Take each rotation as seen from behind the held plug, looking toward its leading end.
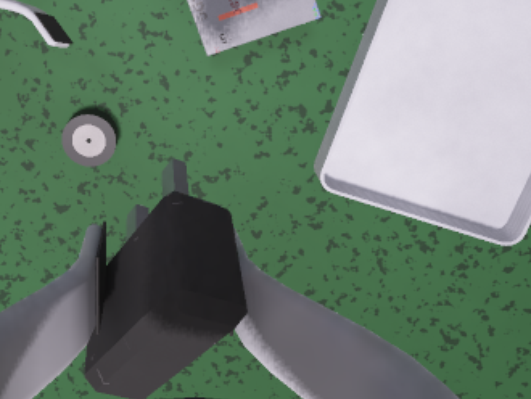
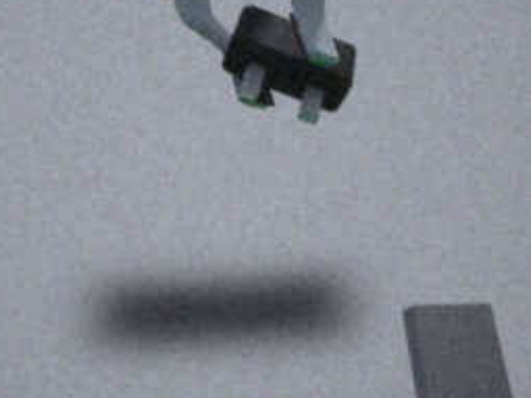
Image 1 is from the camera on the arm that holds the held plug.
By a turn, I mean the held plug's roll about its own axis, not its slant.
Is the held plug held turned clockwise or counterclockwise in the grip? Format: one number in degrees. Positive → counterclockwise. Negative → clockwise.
-27

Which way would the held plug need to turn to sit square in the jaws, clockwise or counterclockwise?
counterclockwise
